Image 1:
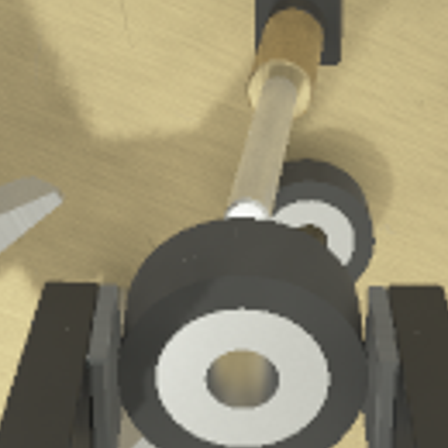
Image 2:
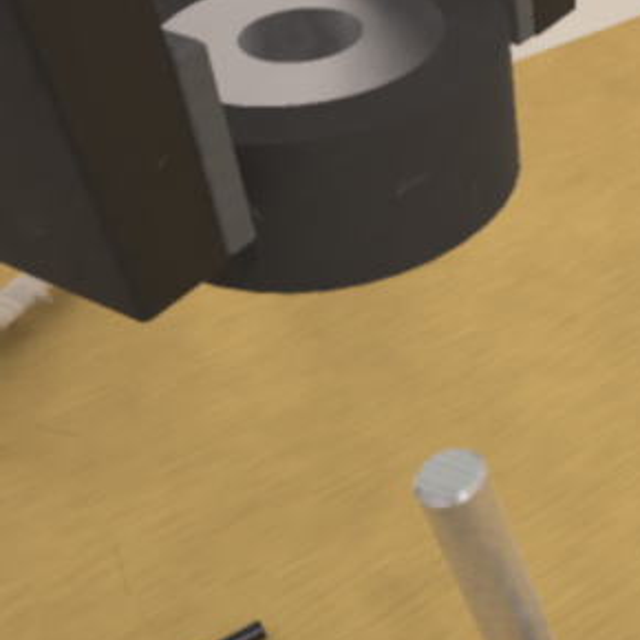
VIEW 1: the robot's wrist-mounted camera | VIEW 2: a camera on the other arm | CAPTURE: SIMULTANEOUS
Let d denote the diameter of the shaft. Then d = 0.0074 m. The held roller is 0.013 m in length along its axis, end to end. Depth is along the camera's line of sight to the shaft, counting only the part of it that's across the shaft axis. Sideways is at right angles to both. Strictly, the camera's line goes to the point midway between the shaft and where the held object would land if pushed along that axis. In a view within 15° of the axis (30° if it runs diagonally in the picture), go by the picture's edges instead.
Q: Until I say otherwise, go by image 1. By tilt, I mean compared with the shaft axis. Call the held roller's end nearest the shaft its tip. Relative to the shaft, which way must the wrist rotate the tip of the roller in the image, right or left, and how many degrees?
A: Right, 8 degrees
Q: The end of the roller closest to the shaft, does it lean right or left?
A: It leans left.
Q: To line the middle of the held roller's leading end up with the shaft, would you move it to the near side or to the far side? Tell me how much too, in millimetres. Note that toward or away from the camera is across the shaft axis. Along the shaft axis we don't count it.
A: Far side, 4 mm
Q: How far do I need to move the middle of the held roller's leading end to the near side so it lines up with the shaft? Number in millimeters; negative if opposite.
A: -4
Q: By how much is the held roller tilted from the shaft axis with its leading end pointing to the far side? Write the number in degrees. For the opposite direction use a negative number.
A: -5
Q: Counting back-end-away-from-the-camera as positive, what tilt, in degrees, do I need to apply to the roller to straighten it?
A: -5 degrees
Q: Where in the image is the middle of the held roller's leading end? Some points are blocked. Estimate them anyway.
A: (242, 313)
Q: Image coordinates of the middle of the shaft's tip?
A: (246, 220)
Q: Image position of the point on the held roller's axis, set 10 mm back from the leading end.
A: (242, 361)
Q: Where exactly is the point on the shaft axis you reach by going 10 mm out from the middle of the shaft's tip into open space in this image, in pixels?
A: (239, 250)
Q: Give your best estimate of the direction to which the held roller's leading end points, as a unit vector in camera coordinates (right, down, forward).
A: [0.03, -0.40, 0.92]
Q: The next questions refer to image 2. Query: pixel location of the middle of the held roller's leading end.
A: (330, 179)
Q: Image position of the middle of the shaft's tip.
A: (447, 472)
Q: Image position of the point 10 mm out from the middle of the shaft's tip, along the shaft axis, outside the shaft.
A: (419, 406)
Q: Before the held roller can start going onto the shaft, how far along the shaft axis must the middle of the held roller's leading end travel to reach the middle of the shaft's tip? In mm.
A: 34 mm
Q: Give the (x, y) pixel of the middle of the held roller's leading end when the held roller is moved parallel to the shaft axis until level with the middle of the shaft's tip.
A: (439, 438)
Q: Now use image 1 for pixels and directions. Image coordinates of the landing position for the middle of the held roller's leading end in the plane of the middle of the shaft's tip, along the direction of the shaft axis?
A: (267, 202)
